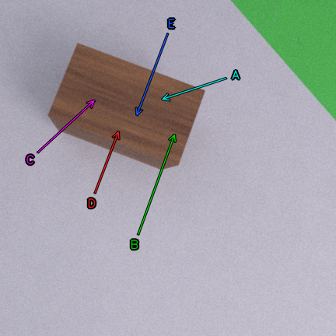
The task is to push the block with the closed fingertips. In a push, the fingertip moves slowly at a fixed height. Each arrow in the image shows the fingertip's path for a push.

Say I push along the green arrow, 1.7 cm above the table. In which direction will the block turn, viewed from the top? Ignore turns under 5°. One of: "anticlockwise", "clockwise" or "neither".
anticlockwise
